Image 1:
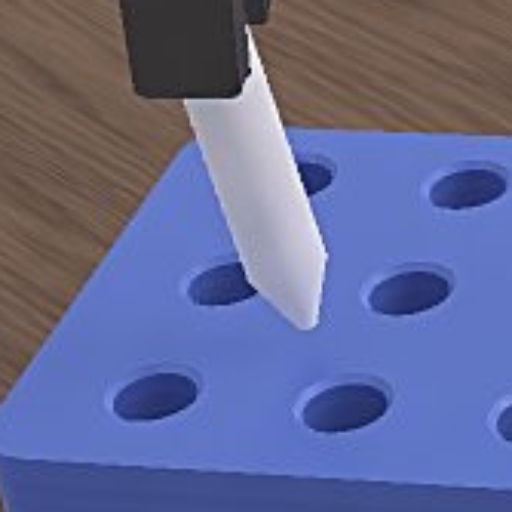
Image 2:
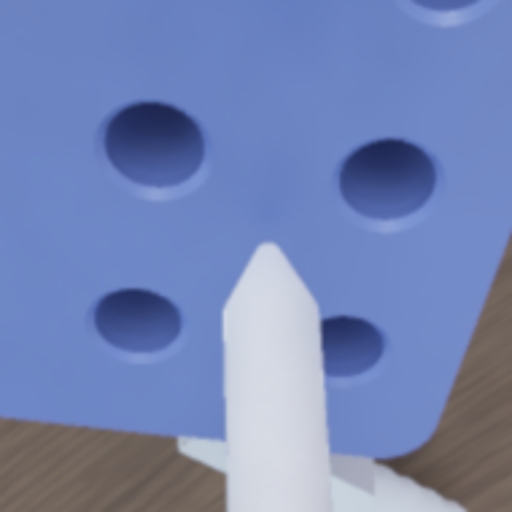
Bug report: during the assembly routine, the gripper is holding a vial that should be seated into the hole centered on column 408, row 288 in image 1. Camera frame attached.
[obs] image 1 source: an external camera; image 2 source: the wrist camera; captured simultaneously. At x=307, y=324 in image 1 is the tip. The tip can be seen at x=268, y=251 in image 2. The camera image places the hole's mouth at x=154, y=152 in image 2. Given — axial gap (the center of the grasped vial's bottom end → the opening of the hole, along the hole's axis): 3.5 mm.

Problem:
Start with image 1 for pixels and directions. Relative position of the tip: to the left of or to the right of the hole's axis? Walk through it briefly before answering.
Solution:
Tip at x=307, y=324, hole at x=408, y=288
Gap along the axis ≈ 3.5 mm
Pushed straight in, it lands at x=311, y=344
Its miss has a component of 105.4 px to the left
Scale that way ≈ 6.9 px/mm
Offset = 105.4 / 6.9 = 15.3 mm
Answer: Left
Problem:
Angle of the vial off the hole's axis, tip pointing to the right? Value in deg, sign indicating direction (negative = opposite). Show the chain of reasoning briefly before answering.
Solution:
Tip at x=307, y=324
30 mm back along its center line: x=247, y=153
If it were straight, that would be at x=271, y=146
The difference has a component of 25.0 px to the left
At about 7.26 px/mm, that's 25.0 / 7.26 = 3.4 mm
Its back end leans asin(3.4 / 30) = 7° that way, so its tip points to the right
Answer: 7
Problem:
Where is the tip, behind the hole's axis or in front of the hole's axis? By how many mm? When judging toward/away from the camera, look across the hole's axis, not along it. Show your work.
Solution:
Image 1: tip at x=307, y=324, hole at x=408, y=288
Image 2: tip at x=268, y=251, hole at x=154, y=152
Let g be the gap along the axis, d the offset away from image 1's camera, and s the offset to the right in image 1
s ≈ -15.3 mm
In image 1 it looks -2.4 mm out along the axis: 0.84 g + 0.54 d + 0.01 s = -2.4
In image 2 it looks 15.3 mm across the axis (right is positive): -0.91 d - 0.42 s = 15.3
Solving: g = 3.6 mm, d = -9.8 mm
Answer: In front, 9.8 mm
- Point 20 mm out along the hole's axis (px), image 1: x=386, y=173
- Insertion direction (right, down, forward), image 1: [0.08, 0.85, 0.52]
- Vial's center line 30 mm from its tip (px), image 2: x=277, y=446
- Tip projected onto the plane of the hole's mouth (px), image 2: x=268, y=233
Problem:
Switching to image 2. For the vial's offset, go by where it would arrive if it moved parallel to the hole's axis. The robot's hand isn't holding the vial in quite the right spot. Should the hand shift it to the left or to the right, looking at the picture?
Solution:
It should shift it to the left.
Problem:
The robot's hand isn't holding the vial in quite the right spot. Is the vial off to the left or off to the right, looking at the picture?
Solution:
It's off to the right.
